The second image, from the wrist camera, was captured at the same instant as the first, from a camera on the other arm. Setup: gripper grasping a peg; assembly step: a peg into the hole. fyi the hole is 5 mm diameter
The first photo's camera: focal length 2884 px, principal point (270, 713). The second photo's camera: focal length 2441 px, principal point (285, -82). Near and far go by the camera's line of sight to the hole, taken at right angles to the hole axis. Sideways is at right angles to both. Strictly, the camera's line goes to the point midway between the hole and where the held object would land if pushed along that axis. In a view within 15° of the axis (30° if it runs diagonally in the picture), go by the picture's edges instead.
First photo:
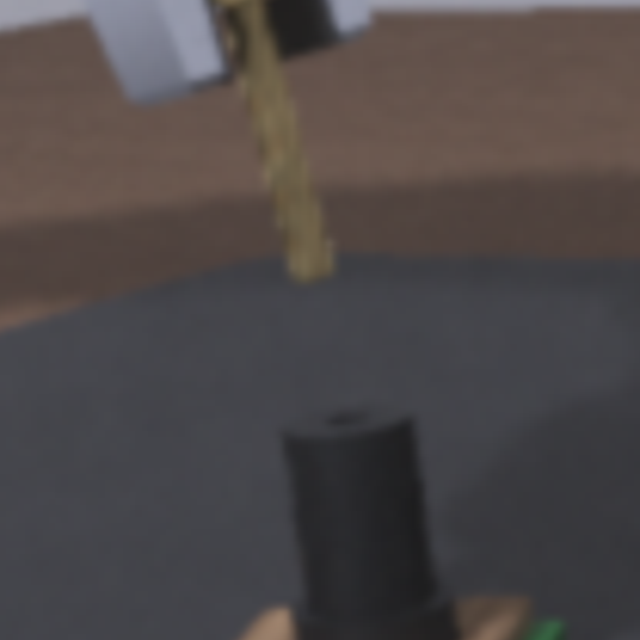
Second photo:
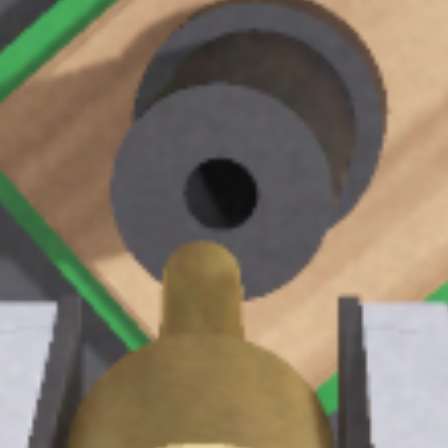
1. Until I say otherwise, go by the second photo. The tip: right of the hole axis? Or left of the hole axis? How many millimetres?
Right, 1.3 mm
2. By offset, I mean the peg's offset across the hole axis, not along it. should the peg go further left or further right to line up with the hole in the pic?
further left
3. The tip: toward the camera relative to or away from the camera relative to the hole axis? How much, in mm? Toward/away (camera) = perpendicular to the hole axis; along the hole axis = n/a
Away, 0.6 mm
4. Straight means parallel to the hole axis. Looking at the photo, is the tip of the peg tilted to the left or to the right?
To the left.
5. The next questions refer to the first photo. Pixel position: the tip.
(314, 276)
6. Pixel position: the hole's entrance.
(347, 419)
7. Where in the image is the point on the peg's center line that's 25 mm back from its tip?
(256, 54)
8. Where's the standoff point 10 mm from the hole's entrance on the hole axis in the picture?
(335, 331)
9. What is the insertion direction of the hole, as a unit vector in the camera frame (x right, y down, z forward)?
[0.14, 0.94, 0.30]
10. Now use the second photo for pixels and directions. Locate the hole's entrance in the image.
(221, 194)
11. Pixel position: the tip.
(201, 277)
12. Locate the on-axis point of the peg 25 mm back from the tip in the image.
(201, 417)
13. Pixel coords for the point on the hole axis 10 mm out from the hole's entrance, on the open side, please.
(200, 232)
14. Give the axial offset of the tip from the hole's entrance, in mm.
16.2 mm
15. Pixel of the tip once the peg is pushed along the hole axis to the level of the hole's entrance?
(234, 211)
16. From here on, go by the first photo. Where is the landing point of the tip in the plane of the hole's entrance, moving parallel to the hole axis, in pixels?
(334, 420)
